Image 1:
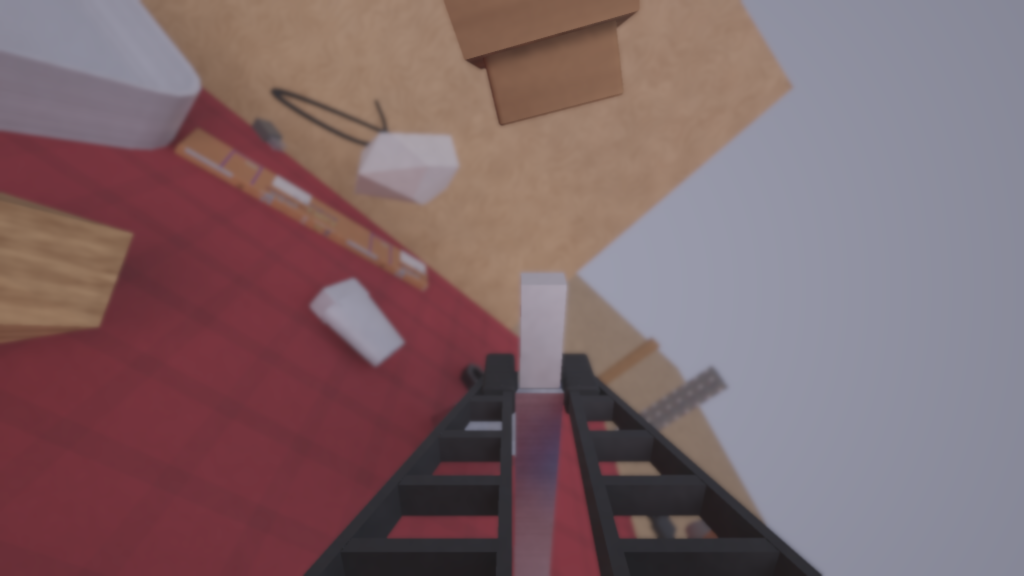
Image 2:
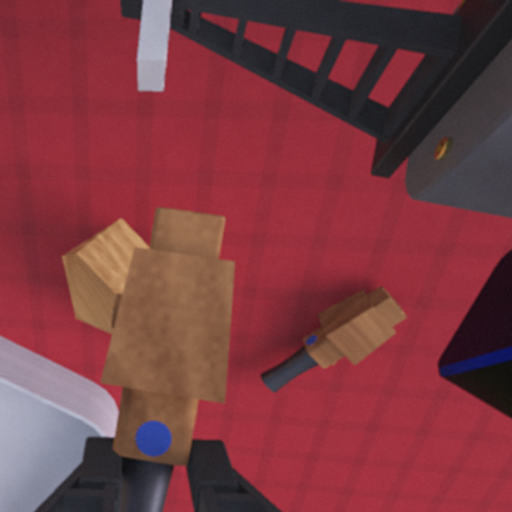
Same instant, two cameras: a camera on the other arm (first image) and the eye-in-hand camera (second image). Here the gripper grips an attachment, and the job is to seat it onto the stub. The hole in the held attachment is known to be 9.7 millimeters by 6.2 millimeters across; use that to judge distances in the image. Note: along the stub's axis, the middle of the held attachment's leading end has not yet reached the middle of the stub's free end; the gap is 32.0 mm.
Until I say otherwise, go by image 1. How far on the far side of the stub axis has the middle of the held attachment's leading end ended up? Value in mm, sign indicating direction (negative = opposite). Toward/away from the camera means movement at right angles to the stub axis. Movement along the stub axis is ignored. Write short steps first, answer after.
Image 1: leading end at (557, 110), stub at (543, 278)
Image 2: leading end at (187, 220), stub at (150, 75)
Let g be the gap along the axis, d the offset away from image 1's camera, and s the offset to the right in image 1
s ≈ 1.2 mm
In image 1 it looks 23.8 mm out along the axis: 0.89 g + 0.46 d = 23.8
In image 2 it looks 10.0 mm across the axis (right is positive): -1.0 d + 0.02 s = 10.0
Solving: g = 31.9 mm, d = -10.0 mm
=> -10.0

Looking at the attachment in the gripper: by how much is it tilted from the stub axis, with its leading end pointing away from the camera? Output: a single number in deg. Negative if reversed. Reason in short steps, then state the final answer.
If it were straight, the attachment would be seen about 85° from end-on
It's seen about 88° from end-on
Its back end leans 88 - 85 = 3° farther from the camera, so its leading end points closer to the camera
=> -3

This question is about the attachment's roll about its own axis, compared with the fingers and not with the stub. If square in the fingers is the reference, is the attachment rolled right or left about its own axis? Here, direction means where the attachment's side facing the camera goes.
right

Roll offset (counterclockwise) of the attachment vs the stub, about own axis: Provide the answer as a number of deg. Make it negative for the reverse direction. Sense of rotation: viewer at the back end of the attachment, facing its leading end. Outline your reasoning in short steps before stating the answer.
Across its leading end, its midline runs from (501, 124) to (616, 95)
Matched to the stub, that would run from (501, 124) to (615, 95)
So it's rolled about 2° clockwise
=> -2

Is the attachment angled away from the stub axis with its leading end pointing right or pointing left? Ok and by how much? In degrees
right, 14°
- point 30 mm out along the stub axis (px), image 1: (549, 117)
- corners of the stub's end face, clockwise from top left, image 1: (520, 272), (564, 272), (567, 285), (521, 285)
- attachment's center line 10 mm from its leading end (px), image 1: (543, 29)
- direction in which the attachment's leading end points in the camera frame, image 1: [0.23, 0.89, 0.40]
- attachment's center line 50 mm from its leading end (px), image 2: (147, 466)
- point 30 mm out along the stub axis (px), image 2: (137, 208)
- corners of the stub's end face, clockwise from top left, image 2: (137, 59), (164, 60), (163, 91), (138, 90)
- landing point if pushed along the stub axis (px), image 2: (199, 77)
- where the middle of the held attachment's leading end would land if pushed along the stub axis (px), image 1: (548, 304)

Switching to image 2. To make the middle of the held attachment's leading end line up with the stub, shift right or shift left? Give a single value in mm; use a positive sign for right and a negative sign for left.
-10.1
